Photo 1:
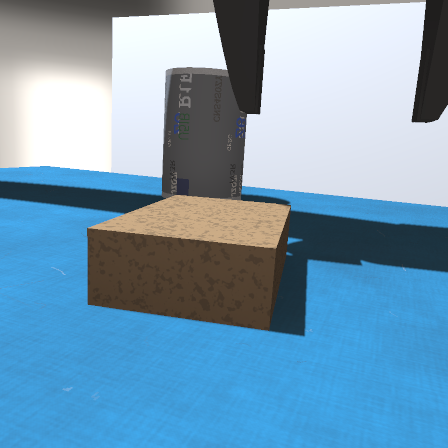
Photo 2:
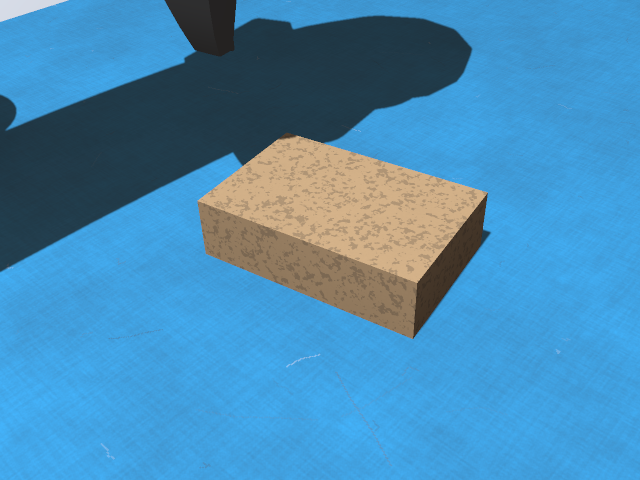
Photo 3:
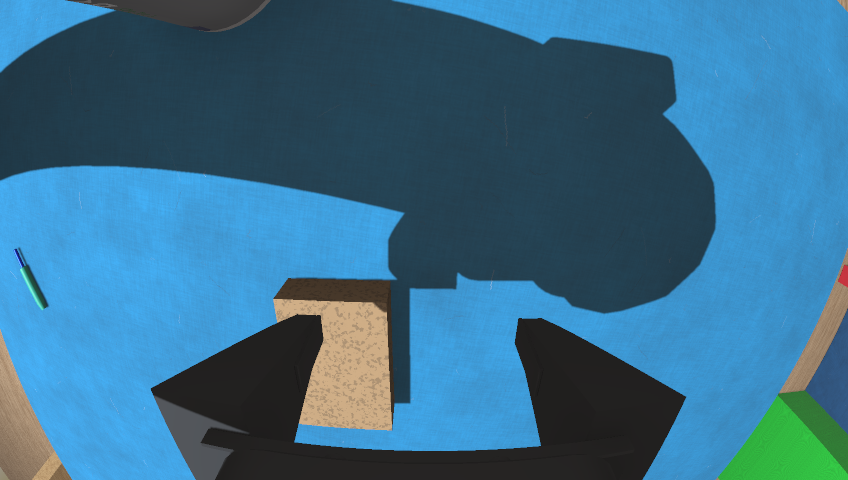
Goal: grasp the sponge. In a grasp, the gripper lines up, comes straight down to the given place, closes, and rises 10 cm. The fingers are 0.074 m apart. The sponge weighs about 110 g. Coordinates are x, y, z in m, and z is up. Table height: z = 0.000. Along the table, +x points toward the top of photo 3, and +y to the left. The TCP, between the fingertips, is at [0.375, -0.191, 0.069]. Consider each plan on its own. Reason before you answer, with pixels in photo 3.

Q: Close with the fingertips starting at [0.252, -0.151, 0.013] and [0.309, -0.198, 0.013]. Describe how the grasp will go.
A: Open fingertips: [361, 437] and [432, 374]
Their height above the table: 0.013 m
Way in: clear.
The fingers overlap it by 0.012 m from their tips.
They meet a corner or a slope.
That's too steep for friction to hold.
Answer: It slips out as the fingers close.

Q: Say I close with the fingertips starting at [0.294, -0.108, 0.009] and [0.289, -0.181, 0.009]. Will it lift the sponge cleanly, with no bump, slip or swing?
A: Open fingertips: [289, 383] and [405, 394]
Their height above the table: 0.009 m
Way in: clear.
The fingers overlap it by 0.017 m from their tips.
Width at the pads: 0.058 m
Once gripped, the pads press on it head-on.
Weight: about 110 g
Center of mass: [340, 359], 0.027 m horizontally from the middle of where it's gripped
The pads can hold that.
Answer: Yes

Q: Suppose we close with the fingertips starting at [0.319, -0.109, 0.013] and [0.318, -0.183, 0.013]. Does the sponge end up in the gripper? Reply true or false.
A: Open fingertips: [282, 355] and [407, 362]
Their height above the table: 0.013 m
Way in: clear.
The fingers overlap it by 0.012 m from their tips.
Width at the pads: 0.058 m
Once gripped, the pads press on it head-on.
Weight: about 110 g
Center of mass: [340, 359], 0.000 m horizontally from the middle of where it's gripped
The pads can hold that.
Answer: true

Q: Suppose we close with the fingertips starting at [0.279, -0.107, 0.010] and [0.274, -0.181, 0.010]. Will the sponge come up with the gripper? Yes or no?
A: Open fingertips: [293, 401] and [405, 412]
Their height above the table: 0.010 m
Way in: clear.
The fingers overlap it by 0.015 m from their tips.
Width at the pads: 0.058 m
Once gripped, the pads press on it head-on.
Weight: about 110 g
Center of mass: [340, 359], 0.043 m horizontally from the middle of where it's gripped
The pads can hold that.
Answer: Yes

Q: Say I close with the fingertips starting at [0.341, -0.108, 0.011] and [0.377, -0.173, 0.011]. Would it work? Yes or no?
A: Open fingertips: [275, 323] and [384, 265]
Their height above the table: 0.011 m
Way in: clear.
The fingers overlap it by 0.014 m from their tips.
They meet a corner or a slope.
That's too steep for friction to hold.
Answer: No

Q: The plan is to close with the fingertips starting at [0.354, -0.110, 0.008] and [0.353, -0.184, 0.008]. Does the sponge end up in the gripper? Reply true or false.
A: Open fingertips: [275, 300] and [406, 305]
Their height above the table: 0.008 m
Way in: clear.
The fingers overlap it by 0.017 m from their tips.
Width at the pads: 0.058 m
Once gripped, the pads press on it head-on.
Weight: about 110 g
Center of mass: [340, 359], 0.035 m horizontally from the middle of where it's gripped
The pads can hold that.
Answer: true

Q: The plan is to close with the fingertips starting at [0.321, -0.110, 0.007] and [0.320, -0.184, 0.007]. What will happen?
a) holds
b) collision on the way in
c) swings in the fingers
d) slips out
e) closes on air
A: Open fingertips: [286, 346] and [408, 352]
Their height above the table: 0.007 m
Way in: clear.
The fingers overlap it by 0.019 m from their tips.
Width at the pads: 0.058 m
Once gripped, the pads press on it head-on.
Weight: about 110 g
Center of mass: [340, 359], 0.002 m horizontally from the middle of where it's gripped
The pads can hold that.
Answer: a
